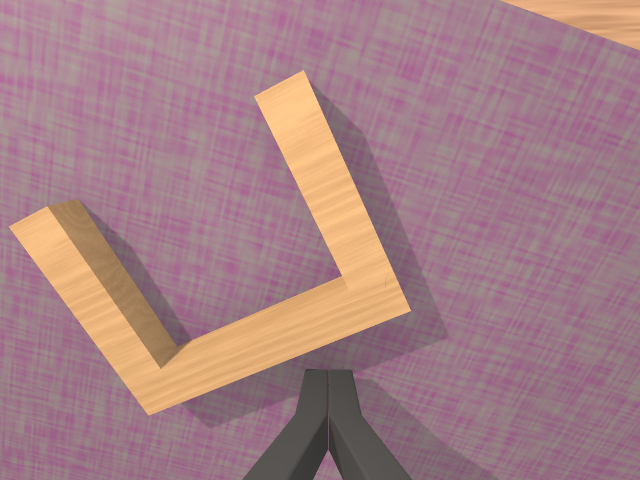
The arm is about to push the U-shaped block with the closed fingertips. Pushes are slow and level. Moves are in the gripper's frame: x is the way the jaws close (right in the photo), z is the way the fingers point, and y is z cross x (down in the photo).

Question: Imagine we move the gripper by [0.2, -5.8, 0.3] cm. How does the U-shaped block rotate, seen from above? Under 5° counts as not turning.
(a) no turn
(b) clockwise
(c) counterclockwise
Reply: c
